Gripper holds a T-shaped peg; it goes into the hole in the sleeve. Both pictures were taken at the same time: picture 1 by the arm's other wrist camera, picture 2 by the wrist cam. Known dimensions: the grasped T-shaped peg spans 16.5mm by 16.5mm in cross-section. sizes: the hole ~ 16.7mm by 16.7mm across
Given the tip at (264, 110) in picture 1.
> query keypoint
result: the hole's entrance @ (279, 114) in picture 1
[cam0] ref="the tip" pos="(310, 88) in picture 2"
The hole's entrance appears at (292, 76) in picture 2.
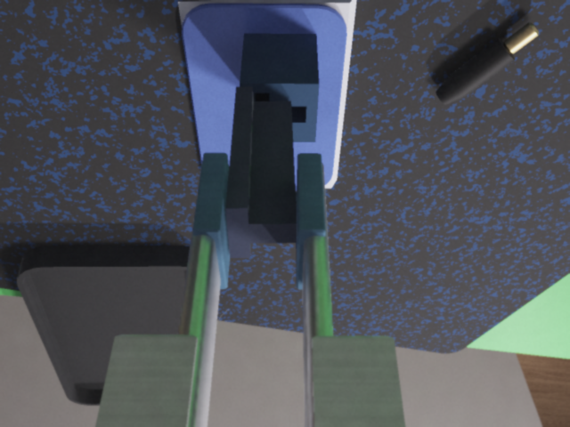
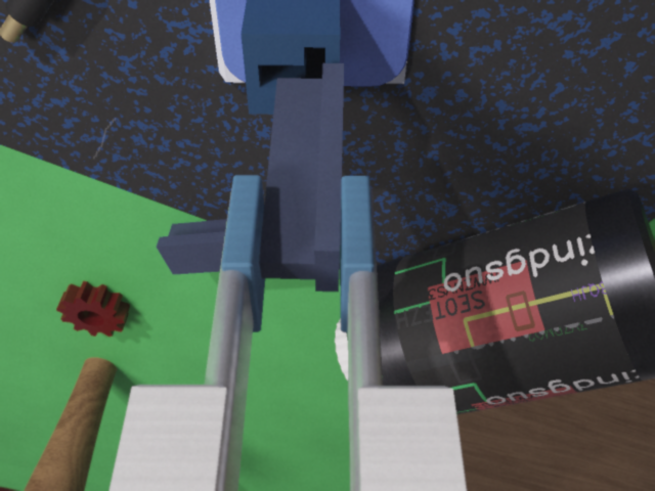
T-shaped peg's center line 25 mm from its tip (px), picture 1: (263, 159)
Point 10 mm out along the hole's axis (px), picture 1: (279, 136)
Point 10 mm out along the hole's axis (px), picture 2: (290, 100)
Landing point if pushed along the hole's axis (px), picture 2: (310, 85)
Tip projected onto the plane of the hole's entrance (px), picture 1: (264, 107)
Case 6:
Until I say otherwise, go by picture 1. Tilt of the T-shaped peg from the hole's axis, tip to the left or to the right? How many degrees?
1 degree left
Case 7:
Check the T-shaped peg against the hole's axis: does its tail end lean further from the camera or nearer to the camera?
Nearer
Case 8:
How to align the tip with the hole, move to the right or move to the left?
Right
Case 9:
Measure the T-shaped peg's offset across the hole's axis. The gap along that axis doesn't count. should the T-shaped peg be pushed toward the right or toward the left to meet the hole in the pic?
toward the right
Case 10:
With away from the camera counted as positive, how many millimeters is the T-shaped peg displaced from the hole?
-2.4 mm
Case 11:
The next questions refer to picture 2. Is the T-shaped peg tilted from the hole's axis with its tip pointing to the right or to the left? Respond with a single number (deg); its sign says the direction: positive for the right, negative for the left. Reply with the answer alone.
1
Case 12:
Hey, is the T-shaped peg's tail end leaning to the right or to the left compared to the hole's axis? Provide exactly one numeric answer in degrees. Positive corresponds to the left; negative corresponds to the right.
1
